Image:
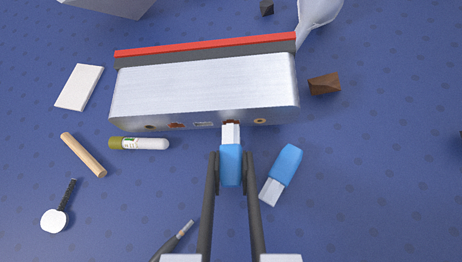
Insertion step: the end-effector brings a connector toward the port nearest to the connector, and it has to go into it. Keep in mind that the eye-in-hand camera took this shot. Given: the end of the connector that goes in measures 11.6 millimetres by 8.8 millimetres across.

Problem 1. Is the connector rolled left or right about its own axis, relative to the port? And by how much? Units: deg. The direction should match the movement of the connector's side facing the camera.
Unclear from this view: somewhere between 24 deg left and 5 deg right. I'd look again from closer, or from another side.

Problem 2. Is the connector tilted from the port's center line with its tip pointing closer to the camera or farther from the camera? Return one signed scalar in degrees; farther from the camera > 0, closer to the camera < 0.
0

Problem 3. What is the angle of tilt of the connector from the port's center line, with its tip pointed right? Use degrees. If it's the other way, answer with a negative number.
0

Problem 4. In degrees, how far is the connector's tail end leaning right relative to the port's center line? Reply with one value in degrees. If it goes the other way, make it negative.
0
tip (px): (231, 126)
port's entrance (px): (231, 122)
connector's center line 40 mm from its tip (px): (231, 183)
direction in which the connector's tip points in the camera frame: [0.00, -0.93, 0.37]
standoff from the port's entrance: 2.8 mm
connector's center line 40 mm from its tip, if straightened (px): (231, 183)
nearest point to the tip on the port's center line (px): (231, 126)
